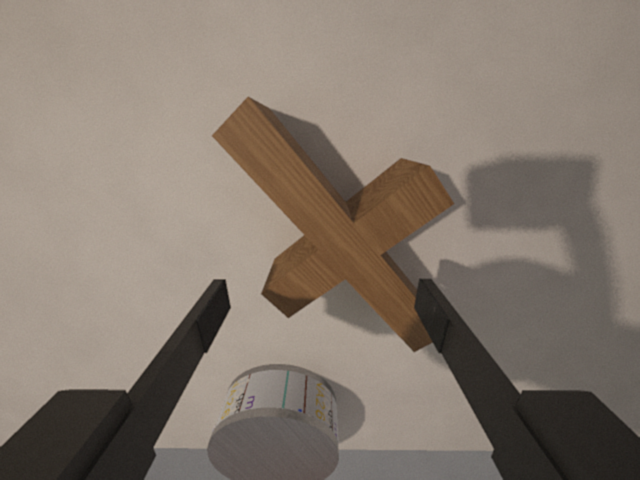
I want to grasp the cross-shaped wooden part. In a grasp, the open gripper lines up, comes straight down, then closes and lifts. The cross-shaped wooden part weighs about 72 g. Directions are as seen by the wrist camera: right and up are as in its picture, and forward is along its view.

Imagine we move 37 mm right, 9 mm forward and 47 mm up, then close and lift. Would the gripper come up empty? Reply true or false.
true

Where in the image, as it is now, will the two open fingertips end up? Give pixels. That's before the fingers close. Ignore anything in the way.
[317, 188] and [489, 187]
